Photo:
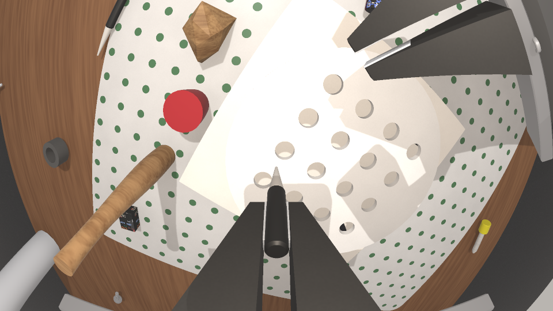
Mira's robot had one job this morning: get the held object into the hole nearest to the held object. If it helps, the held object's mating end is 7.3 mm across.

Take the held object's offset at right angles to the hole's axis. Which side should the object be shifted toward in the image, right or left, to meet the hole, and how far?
Right, 5.3 mm
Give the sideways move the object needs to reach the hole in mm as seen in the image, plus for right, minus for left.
+5.3 mm
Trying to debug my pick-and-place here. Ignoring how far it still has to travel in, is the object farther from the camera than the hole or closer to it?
Farther
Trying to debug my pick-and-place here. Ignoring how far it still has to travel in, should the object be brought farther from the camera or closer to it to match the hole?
Closer
